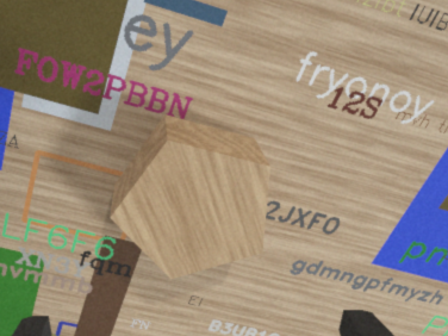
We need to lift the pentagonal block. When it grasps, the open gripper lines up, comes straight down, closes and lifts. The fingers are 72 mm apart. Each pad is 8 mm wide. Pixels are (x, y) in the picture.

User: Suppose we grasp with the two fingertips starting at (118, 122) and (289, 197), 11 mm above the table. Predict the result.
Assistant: It's held firmly, and lifts cleanly.
